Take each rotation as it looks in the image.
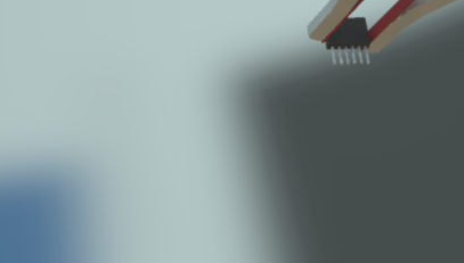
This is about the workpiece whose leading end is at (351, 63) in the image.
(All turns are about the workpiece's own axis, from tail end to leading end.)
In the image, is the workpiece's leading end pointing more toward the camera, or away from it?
toward
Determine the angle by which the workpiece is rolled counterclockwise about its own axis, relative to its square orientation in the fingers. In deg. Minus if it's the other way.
21
